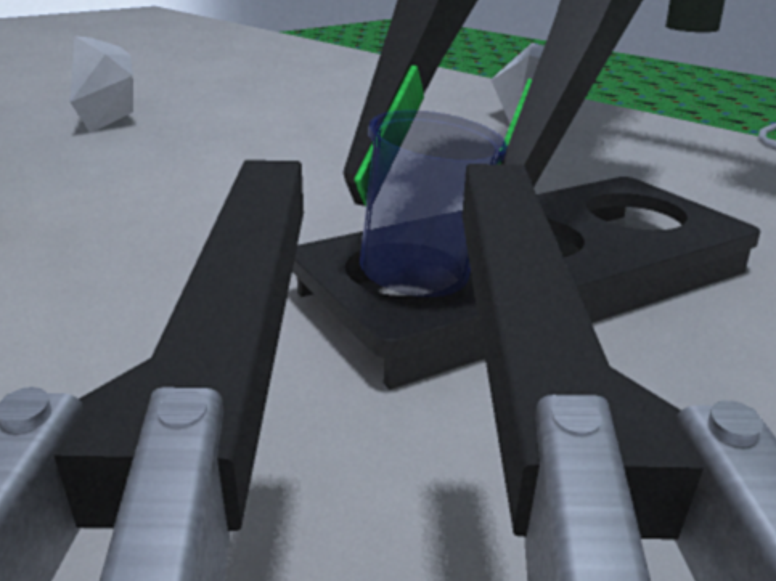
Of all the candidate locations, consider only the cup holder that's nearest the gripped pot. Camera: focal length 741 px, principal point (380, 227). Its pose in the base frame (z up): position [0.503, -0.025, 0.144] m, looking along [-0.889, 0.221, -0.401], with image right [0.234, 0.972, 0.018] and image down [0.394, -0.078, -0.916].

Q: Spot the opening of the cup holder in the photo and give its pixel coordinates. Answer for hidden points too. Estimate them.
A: (403, 267)

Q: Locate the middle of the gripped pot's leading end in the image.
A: (414, 266)

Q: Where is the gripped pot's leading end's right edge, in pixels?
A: (468, 274)

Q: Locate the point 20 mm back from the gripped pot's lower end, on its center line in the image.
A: (426, 201)

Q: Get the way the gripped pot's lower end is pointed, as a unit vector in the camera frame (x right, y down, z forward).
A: [-0.13, 0.88, 0.45]

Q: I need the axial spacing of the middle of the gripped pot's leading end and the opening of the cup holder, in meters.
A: 0.004

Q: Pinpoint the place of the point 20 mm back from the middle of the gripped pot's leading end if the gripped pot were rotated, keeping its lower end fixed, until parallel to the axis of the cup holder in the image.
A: (417, 199)

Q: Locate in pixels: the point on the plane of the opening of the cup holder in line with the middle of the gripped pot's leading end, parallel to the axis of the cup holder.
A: (413, 279)

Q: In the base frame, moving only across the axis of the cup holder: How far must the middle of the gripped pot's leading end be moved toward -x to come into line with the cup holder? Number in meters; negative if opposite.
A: 0.008

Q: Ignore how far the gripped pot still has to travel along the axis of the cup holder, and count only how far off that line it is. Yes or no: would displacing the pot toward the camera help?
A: No

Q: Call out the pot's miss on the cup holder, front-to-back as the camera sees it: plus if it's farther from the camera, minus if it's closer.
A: -7 mm

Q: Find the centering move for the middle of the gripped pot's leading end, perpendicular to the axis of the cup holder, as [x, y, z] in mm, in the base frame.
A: [-7.6, -1.0, 0.0]

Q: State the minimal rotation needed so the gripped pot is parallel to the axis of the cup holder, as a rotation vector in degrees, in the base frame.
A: [6, -5, 0]

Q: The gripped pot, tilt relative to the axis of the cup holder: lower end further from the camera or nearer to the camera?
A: further

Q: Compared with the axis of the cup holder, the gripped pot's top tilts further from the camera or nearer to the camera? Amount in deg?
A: 3° nearer

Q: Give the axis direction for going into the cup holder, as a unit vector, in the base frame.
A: [0.00, 0.00, -1.00]

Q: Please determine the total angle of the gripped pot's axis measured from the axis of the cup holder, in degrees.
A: 8
